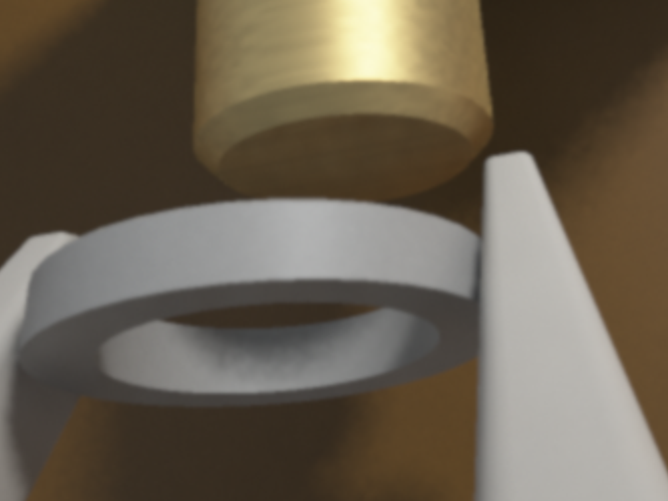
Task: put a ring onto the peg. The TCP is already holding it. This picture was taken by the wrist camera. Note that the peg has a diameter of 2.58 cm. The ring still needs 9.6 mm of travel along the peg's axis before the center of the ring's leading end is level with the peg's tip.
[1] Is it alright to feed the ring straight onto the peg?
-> No. Swing the ring's back end 2.8° away from the camera, pivoting on its leading end. Move the ring 6 mm right and 1 mm toward the camera. Then push it straight on.
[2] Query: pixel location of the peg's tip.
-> (348, 164)
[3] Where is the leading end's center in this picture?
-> (274, 283)
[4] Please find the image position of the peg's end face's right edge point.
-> (472, 157)
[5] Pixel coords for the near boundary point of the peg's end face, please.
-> (351, 113)
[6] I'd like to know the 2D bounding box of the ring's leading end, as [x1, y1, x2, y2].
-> [31, 197, 495, 344]
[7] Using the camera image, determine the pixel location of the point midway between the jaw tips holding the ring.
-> (295, 242)
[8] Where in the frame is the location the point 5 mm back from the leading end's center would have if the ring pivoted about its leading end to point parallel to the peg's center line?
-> (275, 344)
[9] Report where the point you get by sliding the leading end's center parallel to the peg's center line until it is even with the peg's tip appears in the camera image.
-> (273, 173)
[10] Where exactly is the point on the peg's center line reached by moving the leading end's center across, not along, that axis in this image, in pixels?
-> (353, 272)
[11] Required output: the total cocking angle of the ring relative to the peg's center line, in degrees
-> 3.1
